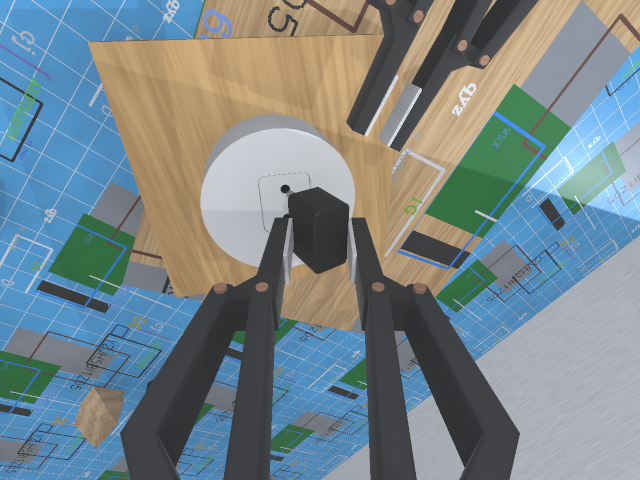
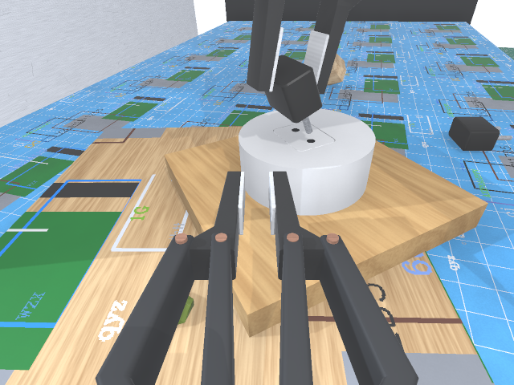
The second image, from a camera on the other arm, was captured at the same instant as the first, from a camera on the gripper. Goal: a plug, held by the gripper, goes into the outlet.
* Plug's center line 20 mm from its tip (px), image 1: [308, 222]
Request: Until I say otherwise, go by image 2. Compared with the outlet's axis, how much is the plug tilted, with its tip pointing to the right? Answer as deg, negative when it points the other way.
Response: 17
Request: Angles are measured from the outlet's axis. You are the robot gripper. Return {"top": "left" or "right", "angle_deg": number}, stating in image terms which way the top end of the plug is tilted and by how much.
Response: {"top": "left", "angle_deg": 17}
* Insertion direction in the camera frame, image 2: [0.04, 0.80, 0.60]
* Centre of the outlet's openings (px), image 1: [286, 203]
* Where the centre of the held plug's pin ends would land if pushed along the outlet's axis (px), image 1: [288, 203]
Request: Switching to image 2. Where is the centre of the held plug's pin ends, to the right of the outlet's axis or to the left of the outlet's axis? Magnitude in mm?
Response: 1.2 mm left
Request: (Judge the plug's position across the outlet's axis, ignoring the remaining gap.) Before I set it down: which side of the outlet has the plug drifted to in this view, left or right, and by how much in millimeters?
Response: Left, 1.2 millimeters
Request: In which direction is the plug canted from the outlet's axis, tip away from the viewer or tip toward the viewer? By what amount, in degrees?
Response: 12° away
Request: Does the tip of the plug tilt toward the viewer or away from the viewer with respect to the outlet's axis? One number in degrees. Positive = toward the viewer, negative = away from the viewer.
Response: -12
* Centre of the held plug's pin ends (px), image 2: [301, 126]
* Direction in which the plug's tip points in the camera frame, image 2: [0.36, 0.64, 0.68]
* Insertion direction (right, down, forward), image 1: [-0.22, -0.53, 0.82]
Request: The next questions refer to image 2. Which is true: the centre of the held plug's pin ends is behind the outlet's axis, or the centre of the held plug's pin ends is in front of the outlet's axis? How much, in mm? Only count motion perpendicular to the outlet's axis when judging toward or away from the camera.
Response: 0.7 mm in front
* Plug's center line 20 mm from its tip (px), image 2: [293, 101]
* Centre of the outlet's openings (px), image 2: [303, 135]
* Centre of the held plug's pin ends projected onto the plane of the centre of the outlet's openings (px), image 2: [301, 135]
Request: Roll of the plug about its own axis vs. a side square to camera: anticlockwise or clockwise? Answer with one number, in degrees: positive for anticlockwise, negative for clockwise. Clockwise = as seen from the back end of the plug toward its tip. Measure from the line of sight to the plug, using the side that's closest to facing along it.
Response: 22
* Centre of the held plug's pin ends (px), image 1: [290, 208]
